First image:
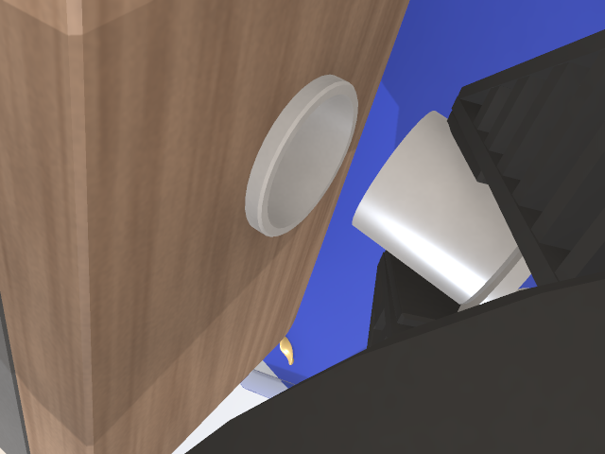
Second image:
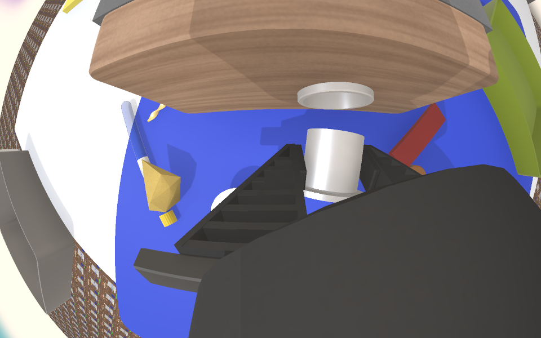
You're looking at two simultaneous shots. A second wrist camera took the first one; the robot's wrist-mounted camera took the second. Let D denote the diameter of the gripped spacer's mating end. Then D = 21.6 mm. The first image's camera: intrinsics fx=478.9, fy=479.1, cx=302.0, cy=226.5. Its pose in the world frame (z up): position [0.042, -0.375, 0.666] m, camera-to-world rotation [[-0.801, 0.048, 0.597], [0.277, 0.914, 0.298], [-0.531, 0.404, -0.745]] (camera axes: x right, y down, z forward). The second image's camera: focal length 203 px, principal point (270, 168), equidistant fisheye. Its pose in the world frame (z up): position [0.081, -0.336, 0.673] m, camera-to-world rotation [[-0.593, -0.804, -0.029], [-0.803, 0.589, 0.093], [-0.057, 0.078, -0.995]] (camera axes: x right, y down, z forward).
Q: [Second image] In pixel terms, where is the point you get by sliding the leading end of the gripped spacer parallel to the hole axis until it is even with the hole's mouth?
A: (335, 106)
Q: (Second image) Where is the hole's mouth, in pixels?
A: (336, 101)
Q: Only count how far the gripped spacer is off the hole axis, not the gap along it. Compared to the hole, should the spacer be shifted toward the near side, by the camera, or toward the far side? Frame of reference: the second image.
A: Toward the near side, 7.8 mm.
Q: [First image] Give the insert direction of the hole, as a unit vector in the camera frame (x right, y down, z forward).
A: [-0.81, -0.50, 0.31]
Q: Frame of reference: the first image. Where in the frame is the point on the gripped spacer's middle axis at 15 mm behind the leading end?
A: (475, 226)
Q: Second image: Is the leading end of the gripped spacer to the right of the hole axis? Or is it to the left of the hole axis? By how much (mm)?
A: 0.5 mm left
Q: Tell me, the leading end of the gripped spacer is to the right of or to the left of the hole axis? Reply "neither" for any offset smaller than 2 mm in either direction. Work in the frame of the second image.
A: neither
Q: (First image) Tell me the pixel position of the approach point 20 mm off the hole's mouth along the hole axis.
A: (428, 228)
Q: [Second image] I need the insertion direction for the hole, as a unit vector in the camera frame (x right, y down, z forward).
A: [-0.01, -1.00, -0.08]
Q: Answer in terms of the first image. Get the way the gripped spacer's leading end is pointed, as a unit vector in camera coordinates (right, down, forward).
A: [-0.78, -0.59, 0.22]
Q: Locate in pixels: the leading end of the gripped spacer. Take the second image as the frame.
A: (336, 133)
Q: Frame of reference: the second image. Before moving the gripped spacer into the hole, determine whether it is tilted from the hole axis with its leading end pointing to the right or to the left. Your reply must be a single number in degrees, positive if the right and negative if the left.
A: 7
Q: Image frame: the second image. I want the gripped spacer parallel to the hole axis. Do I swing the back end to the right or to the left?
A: right
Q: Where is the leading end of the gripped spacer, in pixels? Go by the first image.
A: (393, 170)
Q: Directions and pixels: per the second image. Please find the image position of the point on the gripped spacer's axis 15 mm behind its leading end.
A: (330, 173)
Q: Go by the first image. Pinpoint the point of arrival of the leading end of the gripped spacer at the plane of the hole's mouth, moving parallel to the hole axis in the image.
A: (339, 141)
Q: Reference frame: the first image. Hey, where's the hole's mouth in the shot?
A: (313, 164)
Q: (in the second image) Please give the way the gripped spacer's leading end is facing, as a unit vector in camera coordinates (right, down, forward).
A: [0.12, -0.99, -0.09]
